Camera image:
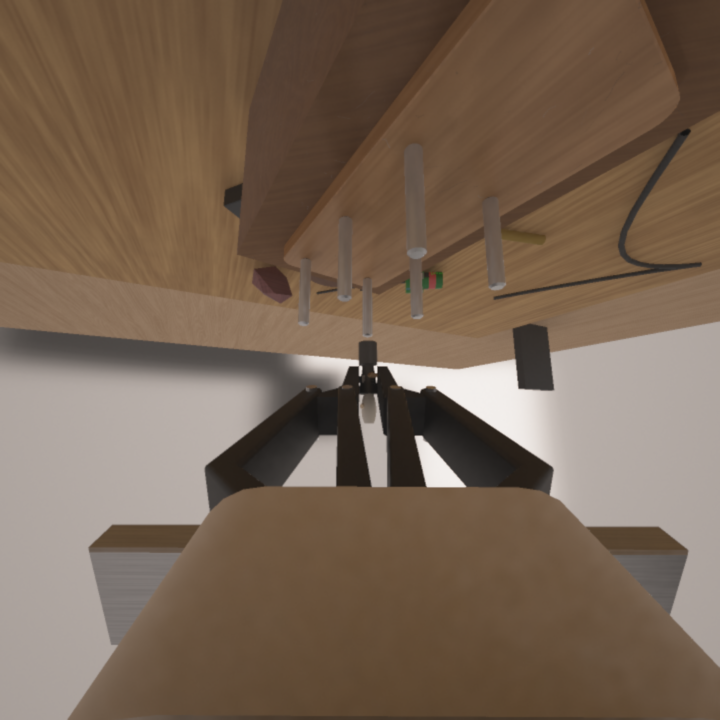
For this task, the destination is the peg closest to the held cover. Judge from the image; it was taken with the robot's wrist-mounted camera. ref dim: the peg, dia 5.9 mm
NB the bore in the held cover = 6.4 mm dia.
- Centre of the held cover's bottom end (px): (367, 342)
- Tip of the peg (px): (367, 336)
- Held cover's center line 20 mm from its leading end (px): (368, 376)
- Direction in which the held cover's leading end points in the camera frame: [-0.01, -0.98, 0.20]
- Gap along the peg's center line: 5 mm
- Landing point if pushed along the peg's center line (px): (367, 334)
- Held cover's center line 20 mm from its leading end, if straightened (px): (367, 376)
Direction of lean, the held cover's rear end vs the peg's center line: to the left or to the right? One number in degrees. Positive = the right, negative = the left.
+1
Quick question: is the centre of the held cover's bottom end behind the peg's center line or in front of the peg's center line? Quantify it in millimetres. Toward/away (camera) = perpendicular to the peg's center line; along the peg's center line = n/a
Hard to tell from this view: probably between 11 mm in front and 1 mm in front. I'd look again from closer, or from another side.
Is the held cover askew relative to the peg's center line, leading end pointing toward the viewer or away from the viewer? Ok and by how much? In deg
Away, 1 degree
